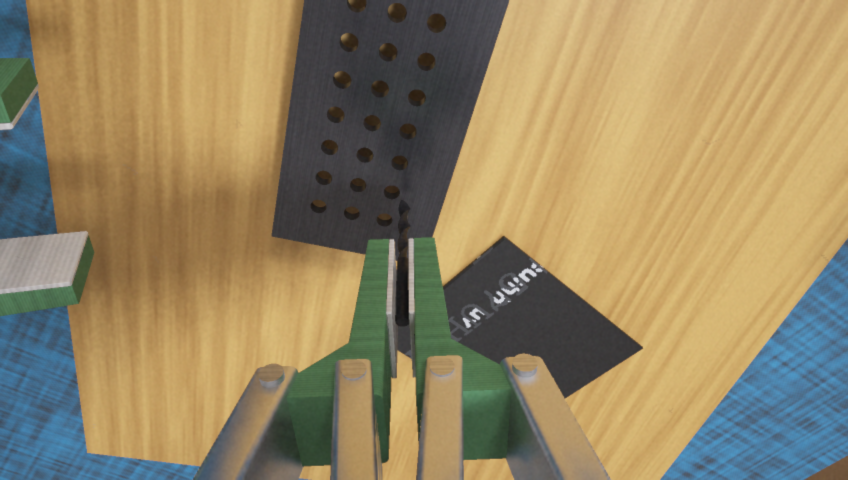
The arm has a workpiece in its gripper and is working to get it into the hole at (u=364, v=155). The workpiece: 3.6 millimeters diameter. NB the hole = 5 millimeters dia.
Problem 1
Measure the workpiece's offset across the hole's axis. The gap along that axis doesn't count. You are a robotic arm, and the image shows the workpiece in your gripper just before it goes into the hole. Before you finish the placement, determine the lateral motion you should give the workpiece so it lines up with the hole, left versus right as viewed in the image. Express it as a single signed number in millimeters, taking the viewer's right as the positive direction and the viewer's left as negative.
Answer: -12.7 mm
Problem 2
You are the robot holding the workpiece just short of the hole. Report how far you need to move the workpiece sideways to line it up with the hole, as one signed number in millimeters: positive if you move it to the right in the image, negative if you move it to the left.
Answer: -12.7 mm
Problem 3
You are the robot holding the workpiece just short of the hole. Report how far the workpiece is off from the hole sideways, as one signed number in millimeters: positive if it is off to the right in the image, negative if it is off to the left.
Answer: +12.7 mm
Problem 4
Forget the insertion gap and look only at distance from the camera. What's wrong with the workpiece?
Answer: Too far from the camera.
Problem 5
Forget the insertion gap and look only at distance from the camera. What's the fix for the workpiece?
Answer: Move it toward the camera.
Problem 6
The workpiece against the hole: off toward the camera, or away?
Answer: away
